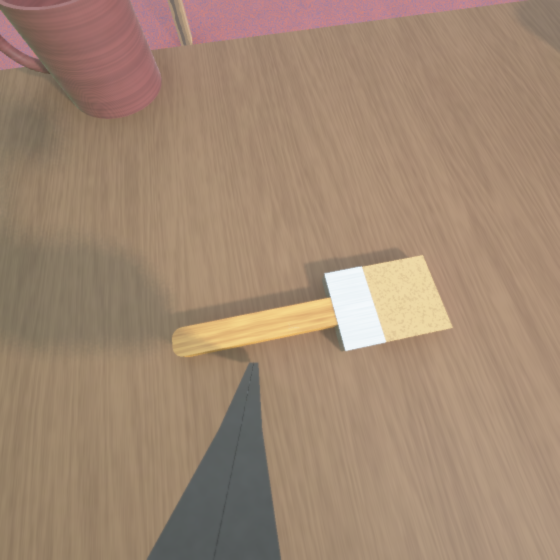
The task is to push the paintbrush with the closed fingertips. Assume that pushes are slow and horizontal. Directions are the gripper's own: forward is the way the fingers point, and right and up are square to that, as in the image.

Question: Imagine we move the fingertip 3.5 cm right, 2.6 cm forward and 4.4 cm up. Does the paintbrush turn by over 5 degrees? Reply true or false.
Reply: true
